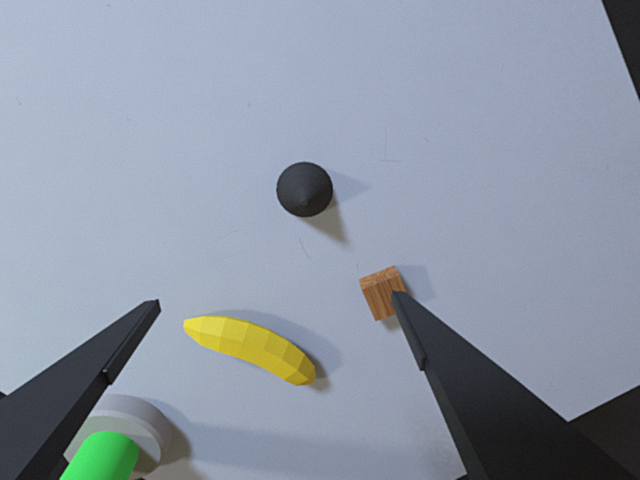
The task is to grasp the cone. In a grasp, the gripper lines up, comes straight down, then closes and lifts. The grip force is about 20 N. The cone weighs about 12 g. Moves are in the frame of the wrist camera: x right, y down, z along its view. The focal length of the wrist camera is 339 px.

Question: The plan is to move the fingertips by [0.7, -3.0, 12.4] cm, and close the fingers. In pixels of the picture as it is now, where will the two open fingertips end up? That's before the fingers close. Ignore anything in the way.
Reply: [258, 224] and [362, 220]

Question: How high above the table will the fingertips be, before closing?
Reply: 2.0 cm

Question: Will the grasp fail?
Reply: Yes

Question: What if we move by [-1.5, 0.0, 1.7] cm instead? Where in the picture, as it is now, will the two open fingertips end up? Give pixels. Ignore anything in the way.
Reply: [141, 295] and [339, 288]
